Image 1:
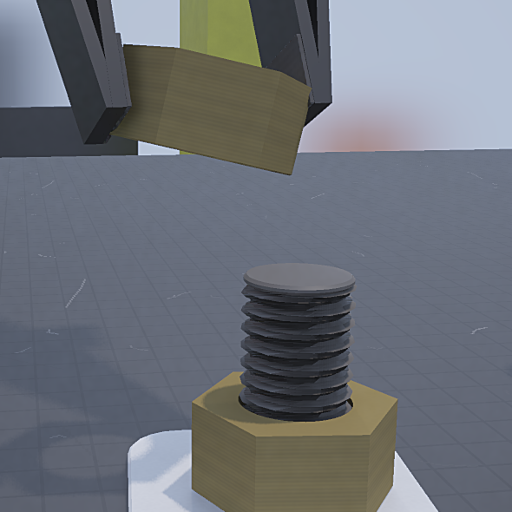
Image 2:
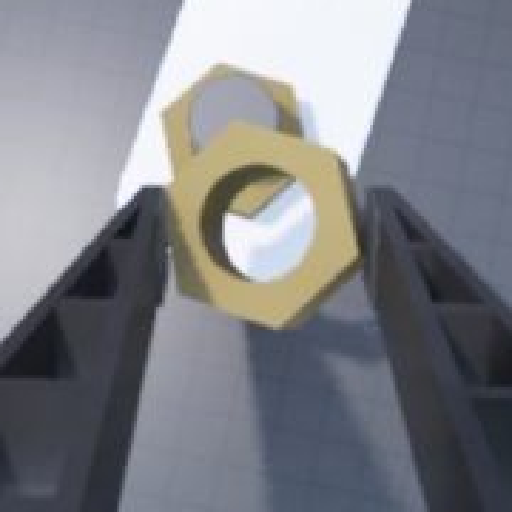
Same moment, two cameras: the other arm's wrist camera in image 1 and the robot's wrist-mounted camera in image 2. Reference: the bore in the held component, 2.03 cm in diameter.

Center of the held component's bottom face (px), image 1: (198, 154)
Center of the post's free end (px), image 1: (298, 274)
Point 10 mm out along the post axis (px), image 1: (300, 217)
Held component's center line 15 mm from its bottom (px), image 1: (216, 76)
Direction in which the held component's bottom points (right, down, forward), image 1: [-0.22, 0.97, 0.12]
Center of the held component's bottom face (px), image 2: (276, 230)
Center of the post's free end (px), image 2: (233, 117)
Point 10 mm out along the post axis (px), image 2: (232, 108)
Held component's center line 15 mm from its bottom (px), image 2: (258, 223)
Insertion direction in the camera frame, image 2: [0.02, 0.17, 0.99]
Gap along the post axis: 18.7 mm
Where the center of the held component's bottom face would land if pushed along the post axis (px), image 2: (274, 238)
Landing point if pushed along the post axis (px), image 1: (197, 250)
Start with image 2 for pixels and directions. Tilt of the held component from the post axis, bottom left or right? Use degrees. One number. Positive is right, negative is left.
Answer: 14
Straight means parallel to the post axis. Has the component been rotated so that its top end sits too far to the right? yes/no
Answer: no
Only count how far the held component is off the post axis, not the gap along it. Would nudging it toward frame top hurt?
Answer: No
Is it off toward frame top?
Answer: No
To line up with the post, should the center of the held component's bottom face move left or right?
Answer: Left
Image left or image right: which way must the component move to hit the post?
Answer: Image left
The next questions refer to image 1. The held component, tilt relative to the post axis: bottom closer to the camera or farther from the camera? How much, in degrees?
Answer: Closer, 6 degrees
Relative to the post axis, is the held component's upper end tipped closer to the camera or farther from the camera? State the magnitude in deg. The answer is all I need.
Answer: Farther, 6 degrees
